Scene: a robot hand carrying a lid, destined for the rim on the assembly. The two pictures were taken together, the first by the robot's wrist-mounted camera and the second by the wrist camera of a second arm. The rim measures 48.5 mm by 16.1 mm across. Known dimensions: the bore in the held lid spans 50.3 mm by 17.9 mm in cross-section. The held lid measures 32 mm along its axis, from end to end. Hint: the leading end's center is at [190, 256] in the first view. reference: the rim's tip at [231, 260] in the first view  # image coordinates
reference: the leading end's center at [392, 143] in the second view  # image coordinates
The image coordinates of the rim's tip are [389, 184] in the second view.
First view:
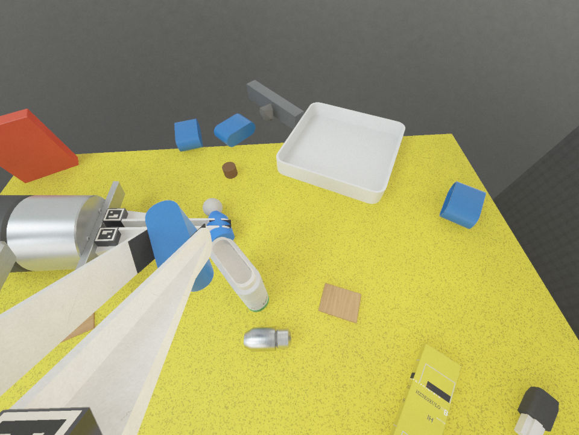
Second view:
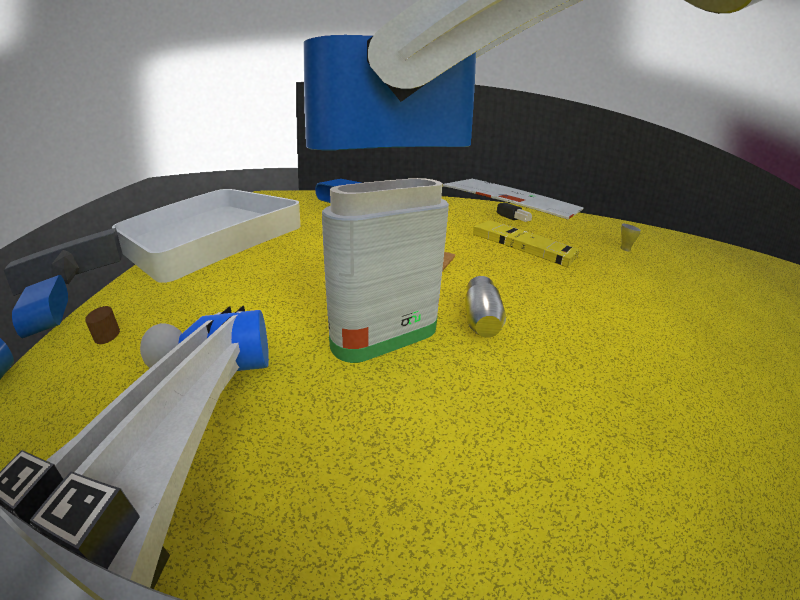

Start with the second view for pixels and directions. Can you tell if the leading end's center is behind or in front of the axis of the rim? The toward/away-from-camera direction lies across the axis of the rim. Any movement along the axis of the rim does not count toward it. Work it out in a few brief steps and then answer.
The second view: leading end at [392, 143], rim at [389, 184]
The first view: leading end at [190, 256], rim at [231, 260]
Let g be the gap along the axis, d the offset away from the second view's camera, and s the offset to the right in the second view
s ≈ 0.4 mm
In the second view it looks 13.5 mm out along the axis: 0.98 g + 0.21 d = 13.5
In the first view it looks -21.8 mm across the axis (right is positive): 0.89 d - 0.45 s = -21.8
Solving: g = 19.0 mm, d = -24.3 mm
So: In front
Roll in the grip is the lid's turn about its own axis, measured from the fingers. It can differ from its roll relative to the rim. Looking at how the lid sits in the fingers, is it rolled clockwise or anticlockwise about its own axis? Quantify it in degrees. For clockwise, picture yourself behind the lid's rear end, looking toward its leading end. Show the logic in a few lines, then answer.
Across its leading end, its midline runs from [306, 148] to [464, 143]
Square in the fingers, that would run from [311, 143] to [477, 148]
So it's rolled about 28° anticlockwise
So: 28° anticlockwise
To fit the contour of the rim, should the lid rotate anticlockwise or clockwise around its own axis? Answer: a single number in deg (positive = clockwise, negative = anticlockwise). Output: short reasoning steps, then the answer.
Across its leading end, its midline runs from [306, 148] to [464, 143]
Matched to the rim, that would run from [311, 150] to [455, 141]
So it's rolled about 11° clockwise
So: -11
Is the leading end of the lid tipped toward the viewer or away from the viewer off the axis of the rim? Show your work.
If it were straight, the lid would be seen about 85° from end-on
It's seen about 83° from end-on
Its rear end leans 85 - 83 = 2° toward the viewer, so its leading end points away from the viewer
So: Away
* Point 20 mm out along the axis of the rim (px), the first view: [225, 249]
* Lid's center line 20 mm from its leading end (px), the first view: [178, 243]
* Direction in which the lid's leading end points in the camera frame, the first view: [0.06, 0.54, 0.84]
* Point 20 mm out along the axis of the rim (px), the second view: [391, 134]
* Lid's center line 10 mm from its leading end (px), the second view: [392, 112]
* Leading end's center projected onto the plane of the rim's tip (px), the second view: [390, 199]
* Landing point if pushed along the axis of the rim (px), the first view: [200, 265]
